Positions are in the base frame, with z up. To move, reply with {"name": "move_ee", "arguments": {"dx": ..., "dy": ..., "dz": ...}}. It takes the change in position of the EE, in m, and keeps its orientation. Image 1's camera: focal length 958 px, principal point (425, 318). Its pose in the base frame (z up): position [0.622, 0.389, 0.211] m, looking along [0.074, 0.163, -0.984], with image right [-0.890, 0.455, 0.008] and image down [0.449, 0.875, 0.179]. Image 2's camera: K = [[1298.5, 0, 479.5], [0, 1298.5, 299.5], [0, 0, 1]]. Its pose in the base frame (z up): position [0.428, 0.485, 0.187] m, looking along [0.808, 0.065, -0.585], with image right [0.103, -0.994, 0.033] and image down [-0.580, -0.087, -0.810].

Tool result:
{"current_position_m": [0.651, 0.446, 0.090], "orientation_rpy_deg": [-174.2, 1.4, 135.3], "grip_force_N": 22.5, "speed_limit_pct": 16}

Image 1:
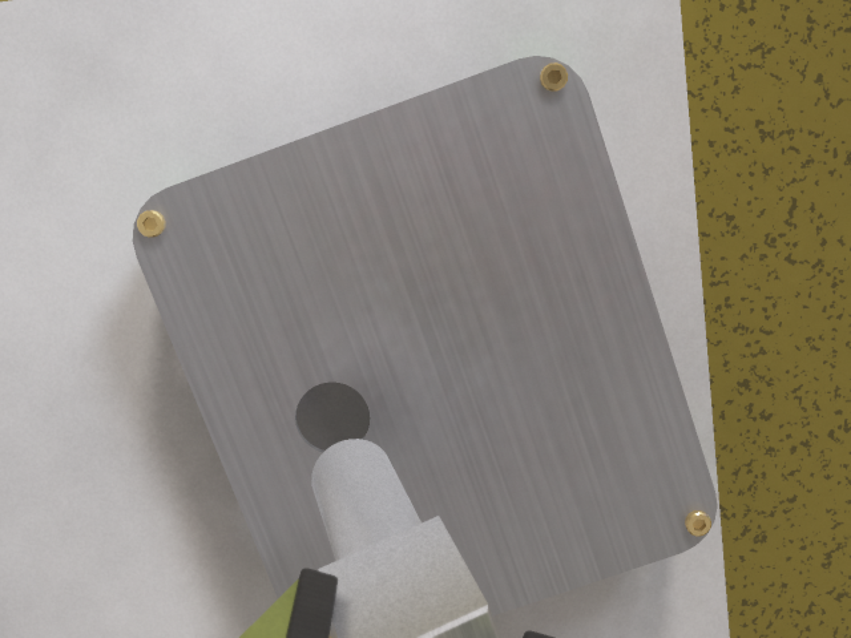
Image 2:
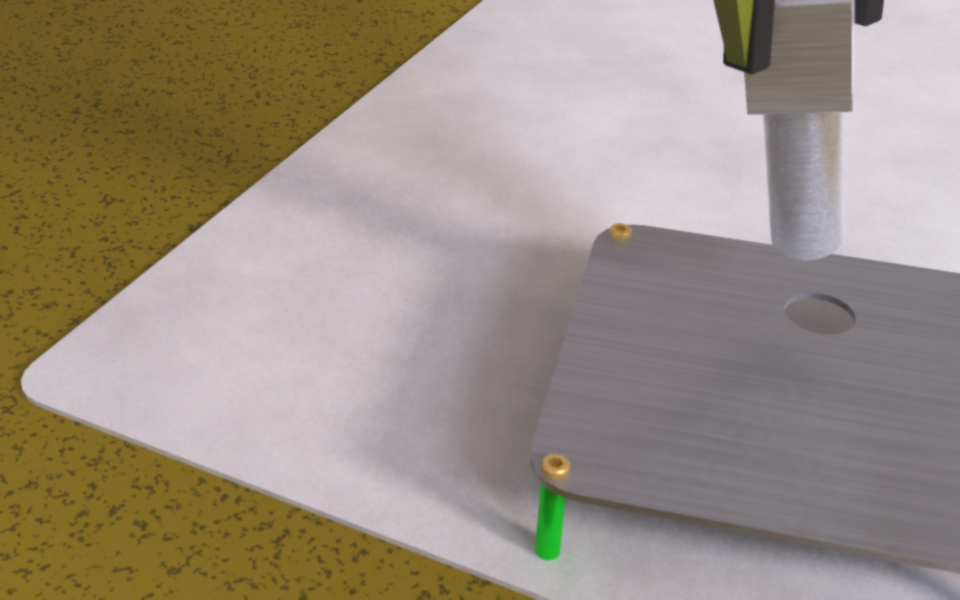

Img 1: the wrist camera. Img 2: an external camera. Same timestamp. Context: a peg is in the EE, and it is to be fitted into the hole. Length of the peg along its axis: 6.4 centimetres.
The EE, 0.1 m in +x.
{"name": "move_ee", "arguments": {"dx": 0.100, "dy": 0.000, "dz": 0.000}}

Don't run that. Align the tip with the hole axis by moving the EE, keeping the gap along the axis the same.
{"name": "move_ee", "arguments": {"dx": 0.002, "dy": -0.006, "dz": 0.000}}
